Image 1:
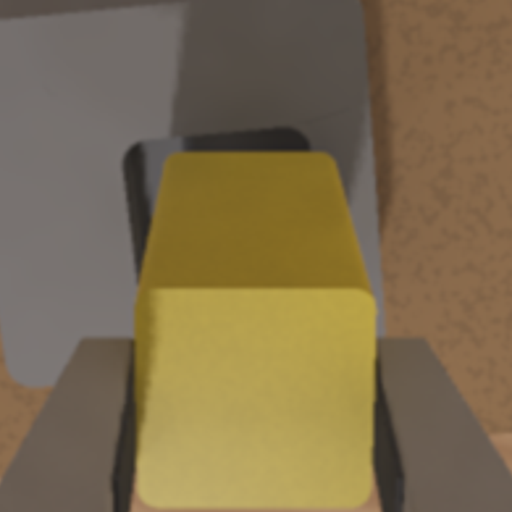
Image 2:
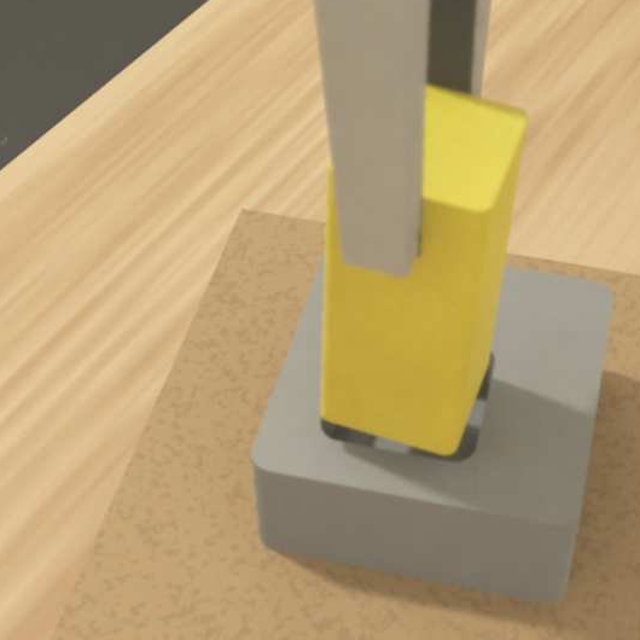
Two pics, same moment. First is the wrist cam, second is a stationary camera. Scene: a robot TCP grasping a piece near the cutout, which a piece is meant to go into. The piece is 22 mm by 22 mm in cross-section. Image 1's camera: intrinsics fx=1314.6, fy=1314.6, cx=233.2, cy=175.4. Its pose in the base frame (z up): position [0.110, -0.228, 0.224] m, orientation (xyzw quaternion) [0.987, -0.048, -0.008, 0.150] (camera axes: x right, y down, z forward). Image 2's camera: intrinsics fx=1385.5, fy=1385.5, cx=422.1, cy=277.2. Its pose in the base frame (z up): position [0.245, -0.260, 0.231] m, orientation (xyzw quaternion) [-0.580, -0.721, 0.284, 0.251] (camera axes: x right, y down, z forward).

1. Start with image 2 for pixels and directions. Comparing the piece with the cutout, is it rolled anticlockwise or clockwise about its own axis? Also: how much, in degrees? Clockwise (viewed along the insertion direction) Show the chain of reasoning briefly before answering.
Across its tip, its midline runs from (340, 366) to (473, 404)
Matched to the cutout, that would run from (338, 371) to (474, 399)
So it's rolled about 6° clockwise
Answer: Clockwise, 6°
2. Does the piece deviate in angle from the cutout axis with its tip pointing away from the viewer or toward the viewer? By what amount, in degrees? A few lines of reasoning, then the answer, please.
If it were straight, the piece would be seen about 40° from end-on
It's seen about 40° from end-on
Its tail end leans 40 - 40 = 0°
Answer: 0°
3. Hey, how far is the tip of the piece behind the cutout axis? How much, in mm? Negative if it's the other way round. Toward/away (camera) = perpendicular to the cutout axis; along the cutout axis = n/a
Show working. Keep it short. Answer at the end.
Image 2: tip at (406, 385), cutout at (409, 390)
Image 1: tip at (249, 234), cutout at (223, 223)
Let g be the gap along the axis, d the offset away from image 2's camera, and s the offset to the right in image 2
s ≈ -0.6 mm
In image 2 it looks 0.8 mm out along the axis: 0.64 g + 0.77 d = 0.8
In image 1 it looks 3.5 mm across the axis (right is positive): -0.95 d - 0.3 s = 3.5
Solving: g = 5.5 mm, d = -3.5 mm
Answer: -3.5
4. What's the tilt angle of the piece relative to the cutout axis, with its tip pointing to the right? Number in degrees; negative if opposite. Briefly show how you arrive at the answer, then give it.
Tip at (406, 385)
50 mm back along its center line: (429, 144)
If it were straight, that would be at (415, 141)
The difference has a component of 14.5 px to the right
At about 7.56 px/mm, that's 14.5 / 7.56 = 1.9 mm
Its tail end leans asin(1.9 / 50) = 2° that way, so its tip points to the left
Answer: -2
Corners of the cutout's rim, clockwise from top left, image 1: (119, 142), (309, 124), (324, 301), (141, 317)
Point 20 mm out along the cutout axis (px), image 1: (222, 279)
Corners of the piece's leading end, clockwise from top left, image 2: (363, 318), (491, 354), (453, 457), (316, 417)
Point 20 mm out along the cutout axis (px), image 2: (413, 306)
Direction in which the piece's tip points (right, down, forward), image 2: [-0.07, 0.69, 0.72]
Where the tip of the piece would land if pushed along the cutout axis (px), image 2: (405, 407)
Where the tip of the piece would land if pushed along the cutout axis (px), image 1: (249, 220)
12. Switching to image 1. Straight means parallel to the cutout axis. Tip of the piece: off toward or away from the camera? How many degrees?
Away, 2°
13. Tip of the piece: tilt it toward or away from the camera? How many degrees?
Toward, 2°
